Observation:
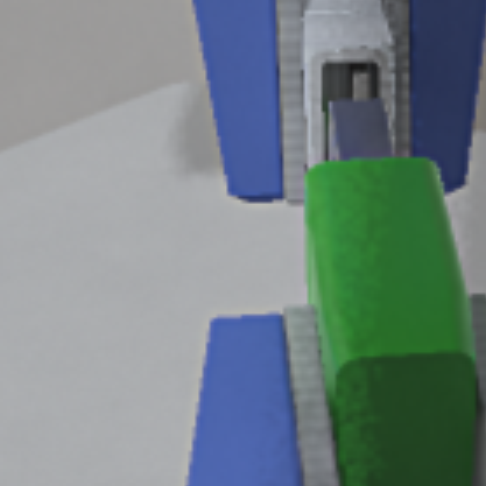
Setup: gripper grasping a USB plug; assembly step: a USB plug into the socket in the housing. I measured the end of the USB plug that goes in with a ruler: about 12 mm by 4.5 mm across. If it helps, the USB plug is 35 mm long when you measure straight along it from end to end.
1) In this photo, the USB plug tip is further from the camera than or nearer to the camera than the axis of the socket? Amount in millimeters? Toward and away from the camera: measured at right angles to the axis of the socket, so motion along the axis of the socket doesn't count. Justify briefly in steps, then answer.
Leading end at (357,163), socket at (351,132)
Gap along the axis ≈ 9.6 mm
Pushed straight in, it lands at (351,132)
Its miss has a component of 0.0 px further from the camera
Scale that way ≈ 11.43 px/mm
Offset = 0.0 / 11.43 = 0.0 mm
Answer: 0.0 mm
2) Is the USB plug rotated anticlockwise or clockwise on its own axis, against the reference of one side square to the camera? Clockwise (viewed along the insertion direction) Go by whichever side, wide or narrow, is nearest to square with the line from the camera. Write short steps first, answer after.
Across its leading end, its midline runs from (328,164) to (384,162)
Square to the camera, that would run from (329,168) to (384,158)
So it's rolled about 8° clockwise
Answer: Clockwise
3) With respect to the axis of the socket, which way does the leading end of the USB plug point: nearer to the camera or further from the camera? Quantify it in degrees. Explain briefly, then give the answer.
Leading end at (357,163)
30 mm back along its center line: (397,393)
If it were straight, that would be at (379,289)
The difference has a component of 111.6 px further from the camera
At about 13.93 px/mm, that's 111.6 / 13.93 = 8.0 mm
Its rear end leans asin(8.0 / 30) = 15° that way, so its leading end points nearer to the camera
Answer: Nearer, 15°
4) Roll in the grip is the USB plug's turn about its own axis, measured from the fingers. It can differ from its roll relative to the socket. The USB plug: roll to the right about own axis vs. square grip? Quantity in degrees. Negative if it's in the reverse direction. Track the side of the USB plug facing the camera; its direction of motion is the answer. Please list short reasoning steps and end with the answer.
Across its leading end, its midline runs from (328,164) to (384,162)
Square in the fingers, that would run from (328,164) to (384,162)
So it's rolled about 0°
Answer: 0
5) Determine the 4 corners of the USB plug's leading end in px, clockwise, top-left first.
(327,99), (384,96), (385,224), (330,227)
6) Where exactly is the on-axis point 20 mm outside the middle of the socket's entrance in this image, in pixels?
(364,201)
